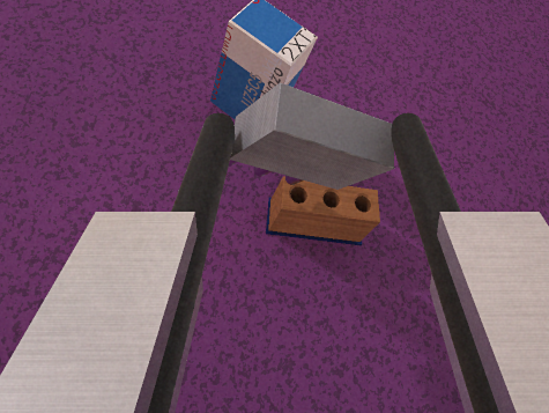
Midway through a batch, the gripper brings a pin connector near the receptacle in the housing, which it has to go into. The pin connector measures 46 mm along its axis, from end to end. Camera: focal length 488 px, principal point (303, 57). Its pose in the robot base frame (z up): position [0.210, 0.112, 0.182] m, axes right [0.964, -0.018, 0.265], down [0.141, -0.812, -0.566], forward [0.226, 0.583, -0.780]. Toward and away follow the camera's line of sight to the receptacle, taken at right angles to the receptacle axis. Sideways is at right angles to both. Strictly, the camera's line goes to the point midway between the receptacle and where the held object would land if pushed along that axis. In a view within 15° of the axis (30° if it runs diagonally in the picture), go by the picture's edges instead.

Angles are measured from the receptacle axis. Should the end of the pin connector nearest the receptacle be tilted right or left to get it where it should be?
right

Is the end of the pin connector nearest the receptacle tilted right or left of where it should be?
left

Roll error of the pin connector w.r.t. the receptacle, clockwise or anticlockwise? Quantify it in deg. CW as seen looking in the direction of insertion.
0.0°

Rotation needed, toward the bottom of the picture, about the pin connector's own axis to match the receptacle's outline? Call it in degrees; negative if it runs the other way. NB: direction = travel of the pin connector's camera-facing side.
0.0

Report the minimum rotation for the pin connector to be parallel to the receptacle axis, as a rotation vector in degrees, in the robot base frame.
[-10, -16, 1]

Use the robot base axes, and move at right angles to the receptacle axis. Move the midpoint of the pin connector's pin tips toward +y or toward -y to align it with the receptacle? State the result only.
-y

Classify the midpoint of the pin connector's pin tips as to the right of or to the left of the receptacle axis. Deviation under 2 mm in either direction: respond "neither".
left

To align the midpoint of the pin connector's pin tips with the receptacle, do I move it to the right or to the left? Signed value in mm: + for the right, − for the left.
26.1

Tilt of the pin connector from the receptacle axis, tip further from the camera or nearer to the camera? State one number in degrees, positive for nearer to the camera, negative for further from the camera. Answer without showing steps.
-1.0

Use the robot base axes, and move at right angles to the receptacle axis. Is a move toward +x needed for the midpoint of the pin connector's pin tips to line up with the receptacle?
yes

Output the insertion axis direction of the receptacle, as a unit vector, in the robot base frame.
[0.00, -0.07, -1.00]
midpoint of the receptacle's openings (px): (331, 198)
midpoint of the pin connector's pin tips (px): (259, 169)
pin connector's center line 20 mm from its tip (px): (290, 153)
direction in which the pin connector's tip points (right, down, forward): [-0.52, 0.41, 0.75]
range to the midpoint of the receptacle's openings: 18.1 cm
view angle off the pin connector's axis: 30.4°
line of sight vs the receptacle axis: 30.3°
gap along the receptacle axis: 11.4 mm
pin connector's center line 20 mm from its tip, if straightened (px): (273, 138)
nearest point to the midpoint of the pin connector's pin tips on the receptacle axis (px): (342, 184)
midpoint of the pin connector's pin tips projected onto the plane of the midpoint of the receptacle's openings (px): (253, 184)
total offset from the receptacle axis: 28.6 mm
